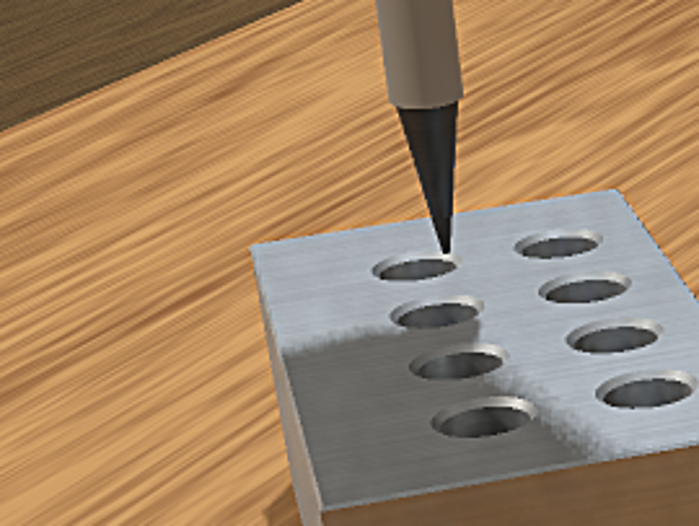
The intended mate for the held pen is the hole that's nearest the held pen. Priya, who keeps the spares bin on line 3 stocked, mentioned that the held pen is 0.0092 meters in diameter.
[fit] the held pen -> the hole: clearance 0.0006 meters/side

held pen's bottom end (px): (446, 252)
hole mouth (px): (437, 311)
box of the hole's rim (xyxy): [396, 297, 478, 325]
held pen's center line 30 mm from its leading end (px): (416, 21)
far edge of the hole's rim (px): (435, 298)
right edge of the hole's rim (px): (477, 305)
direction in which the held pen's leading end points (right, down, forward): [0.04, 0.87, 0.49]
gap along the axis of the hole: 7 mm
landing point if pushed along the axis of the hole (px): (453, 301)
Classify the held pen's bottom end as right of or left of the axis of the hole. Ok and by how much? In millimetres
right, 2 mm
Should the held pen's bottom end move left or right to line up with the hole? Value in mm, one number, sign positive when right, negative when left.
-2
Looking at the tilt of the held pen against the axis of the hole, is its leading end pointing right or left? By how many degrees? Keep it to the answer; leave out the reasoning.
left, 1°
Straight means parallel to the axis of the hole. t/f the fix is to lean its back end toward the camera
false
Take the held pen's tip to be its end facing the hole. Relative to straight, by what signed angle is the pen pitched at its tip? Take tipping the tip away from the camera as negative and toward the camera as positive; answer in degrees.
-4°
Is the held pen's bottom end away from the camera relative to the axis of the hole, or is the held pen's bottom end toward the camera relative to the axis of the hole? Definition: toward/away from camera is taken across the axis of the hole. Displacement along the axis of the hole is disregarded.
away
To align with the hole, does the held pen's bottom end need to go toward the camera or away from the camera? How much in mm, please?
toward, 3 mm
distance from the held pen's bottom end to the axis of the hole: 4 mm
